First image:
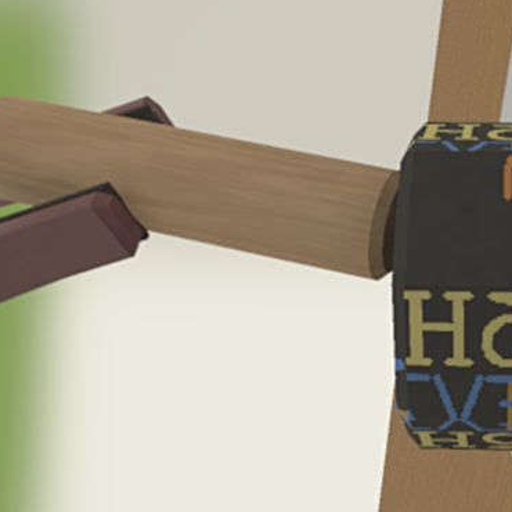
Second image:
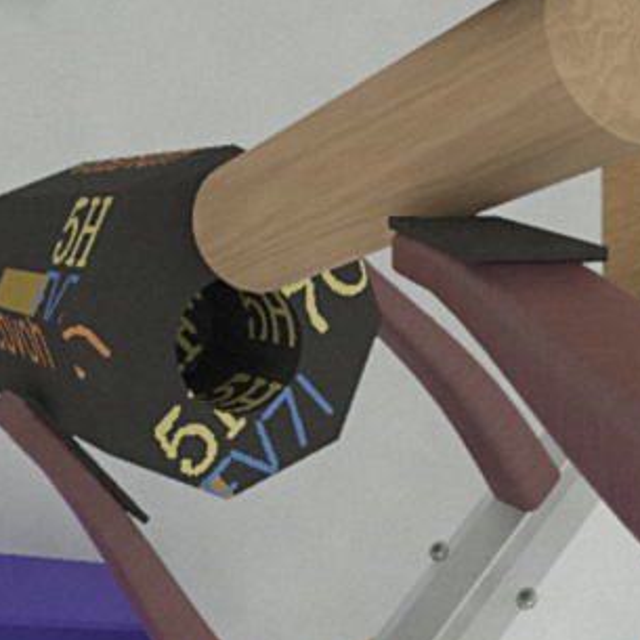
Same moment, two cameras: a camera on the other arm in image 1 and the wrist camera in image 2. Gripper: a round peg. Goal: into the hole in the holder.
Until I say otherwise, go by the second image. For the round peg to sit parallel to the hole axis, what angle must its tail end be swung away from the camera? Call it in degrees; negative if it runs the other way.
-1

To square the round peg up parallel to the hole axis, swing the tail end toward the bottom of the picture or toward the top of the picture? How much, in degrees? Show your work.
Leading end at [248, 227]
50 mm back along its center line: [423, 142]
If it were straight, that would be at [415, 232]
The difference has a component of 91.0 px toward the top of the picture
At about 7.78 px/mm, that's 91.0 / 7.78 = 11.7 mm
Its tail end leans asin(11.7 / 50) = 14° that way, so its leading end points toward the bottom of the picture
=> 14° down
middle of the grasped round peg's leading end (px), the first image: [398, 227]
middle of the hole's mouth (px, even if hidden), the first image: [409, 296]
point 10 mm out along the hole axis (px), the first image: [353, 295]
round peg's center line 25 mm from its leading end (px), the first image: [279, 203]
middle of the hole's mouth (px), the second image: [240, 344]
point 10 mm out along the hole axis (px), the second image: [266, 350]
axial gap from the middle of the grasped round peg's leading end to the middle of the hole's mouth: 4.0 mm
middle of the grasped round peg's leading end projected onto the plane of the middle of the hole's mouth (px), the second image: [238, 227]
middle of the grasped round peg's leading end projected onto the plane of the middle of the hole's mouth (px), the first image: [418, 228]

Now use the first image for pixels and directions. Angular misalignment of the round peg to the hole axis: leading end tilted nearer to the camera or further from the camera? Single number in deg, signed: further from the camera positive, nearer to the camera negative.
-8

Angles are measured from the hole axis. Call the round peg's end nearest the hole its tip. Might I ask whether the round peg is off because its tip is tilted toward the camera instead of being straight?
Yes
